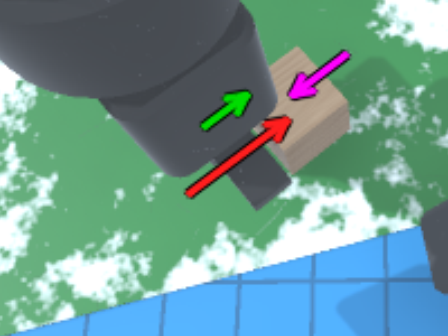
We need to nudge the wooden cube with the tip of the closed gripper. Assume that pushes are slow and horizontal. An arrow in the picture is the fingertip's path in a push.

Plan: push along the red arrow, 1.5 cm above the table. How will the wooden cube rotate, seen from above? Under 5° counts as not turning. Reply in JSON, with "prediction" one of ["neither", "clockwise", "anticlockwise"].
{"prediction": "neither"}

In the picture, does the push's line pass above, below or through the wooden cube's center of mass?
Through it

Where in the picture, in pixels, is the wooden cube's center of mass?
(294, 111)

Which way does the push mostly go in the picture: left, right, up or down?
right

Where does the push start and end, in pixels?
From (189, 193) to (286, 121)
